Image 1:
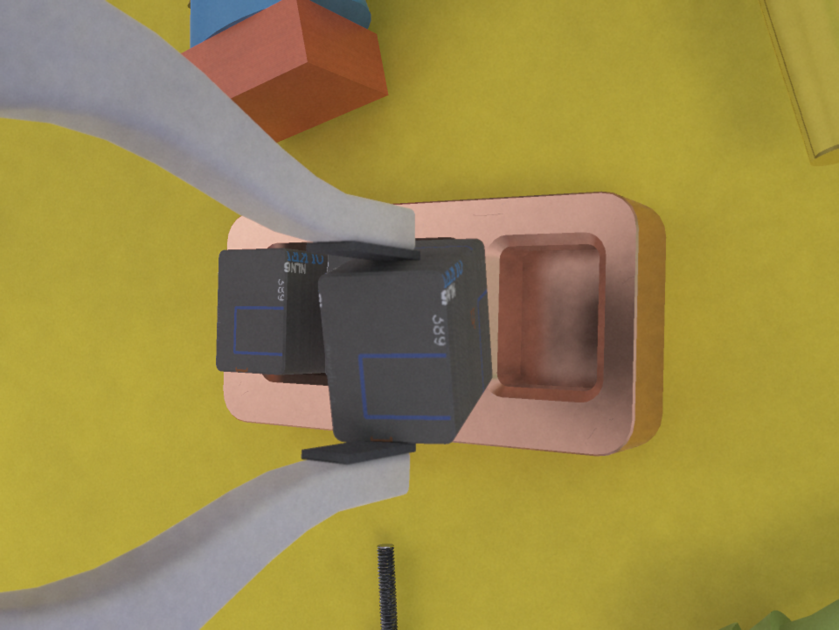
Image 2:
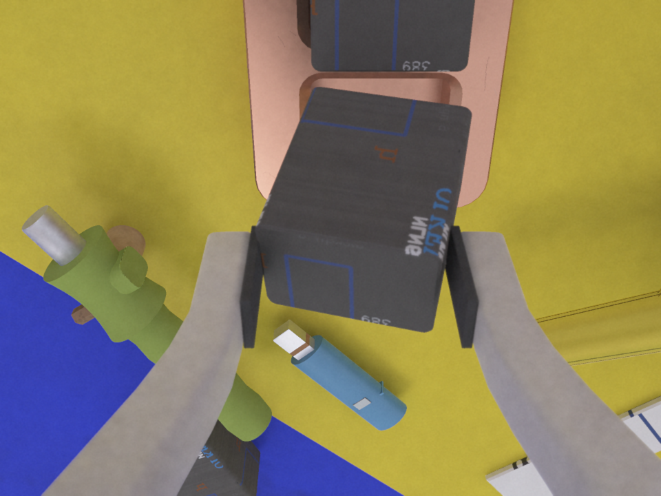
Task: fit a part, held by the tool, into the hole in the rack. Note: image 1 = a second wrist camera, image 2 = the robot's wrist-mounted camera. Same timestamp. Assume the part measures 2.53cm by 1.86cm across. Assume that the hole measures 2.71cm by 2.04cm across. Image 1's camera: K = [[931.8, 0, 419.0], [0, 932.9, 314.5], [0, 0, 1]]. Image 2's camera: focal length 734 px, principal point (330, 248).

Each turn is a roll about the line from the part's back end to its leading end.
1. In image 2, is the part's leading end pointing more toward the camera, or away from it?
Away
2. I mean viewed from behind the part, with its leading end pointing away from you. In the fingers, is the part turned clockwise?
No
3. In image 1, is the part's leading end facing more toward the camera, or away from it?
Away
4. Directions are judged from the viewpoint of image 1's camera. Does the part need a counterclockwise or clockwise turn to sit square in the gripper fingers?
Clockwise
